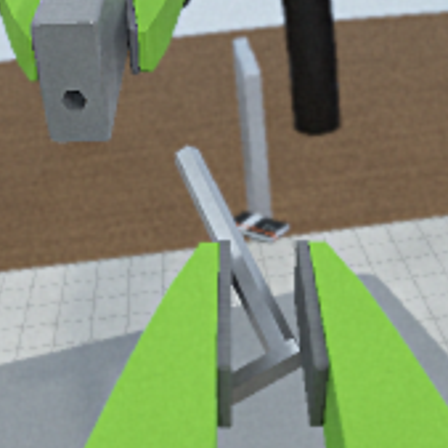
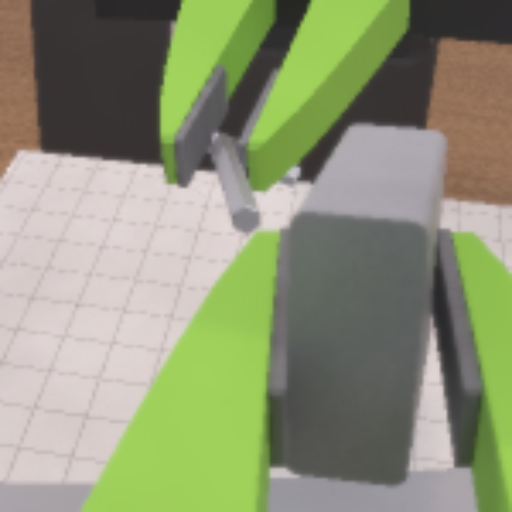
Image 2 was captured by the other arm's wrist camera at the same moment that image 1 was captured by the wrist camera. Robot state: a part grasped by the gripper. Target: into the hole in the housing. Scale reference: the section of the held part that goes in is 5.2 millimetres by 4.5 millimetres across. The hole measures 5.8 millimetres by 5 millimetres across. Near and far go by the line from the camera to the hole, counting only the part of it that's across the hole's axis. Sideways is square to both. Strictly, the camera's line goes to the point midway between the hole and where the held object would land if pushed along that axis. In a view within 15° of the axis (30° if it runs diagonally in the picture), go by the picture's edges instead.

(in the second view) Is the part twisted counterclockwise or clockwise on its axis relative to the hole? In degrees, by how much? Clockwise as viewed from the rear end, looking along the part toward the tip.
24 degrees counterclockwise
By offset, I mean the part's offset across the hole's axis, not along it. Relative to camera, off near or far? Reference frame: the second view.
Far
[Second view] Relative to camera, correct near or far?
Near
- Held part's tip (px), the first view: [186, 155]
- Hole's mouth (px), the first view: [74, 100]
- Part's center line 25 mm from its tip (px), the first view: [230, 244]
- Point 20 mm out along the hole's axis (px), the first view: [58, 162]
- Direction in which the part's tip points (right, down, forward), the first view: [-0.36, -0.67, 0.65]
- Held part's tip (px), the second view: [247, 220]
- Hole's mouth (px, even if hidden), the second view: [388, 259]
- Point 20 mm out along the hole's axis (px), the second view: [400, 215]
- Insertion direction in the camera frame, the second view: [-0.15, 0.30, -0.94]
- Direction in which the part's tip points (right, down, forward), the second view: [0.20, 0.30, -0.93]
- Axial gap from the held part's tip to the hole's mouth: 16 mm
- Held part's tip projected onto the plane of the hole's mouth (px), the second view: [221, 254]
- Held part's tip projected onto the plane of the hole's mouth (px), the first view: [189, 106]
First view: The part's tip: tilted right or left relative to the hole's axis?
Left
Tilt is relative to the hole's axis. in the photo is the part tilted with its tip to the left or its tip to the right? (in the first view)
left
